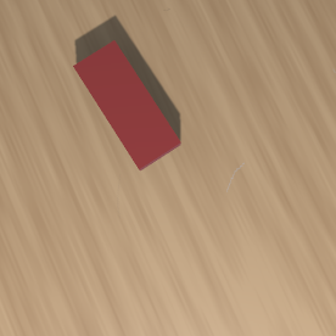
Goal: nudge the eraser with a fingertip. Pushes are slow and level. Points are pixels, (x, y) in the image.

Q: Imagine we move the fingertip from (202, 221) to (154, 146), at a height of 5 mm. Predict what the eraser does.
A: It slides along with almost no turn.
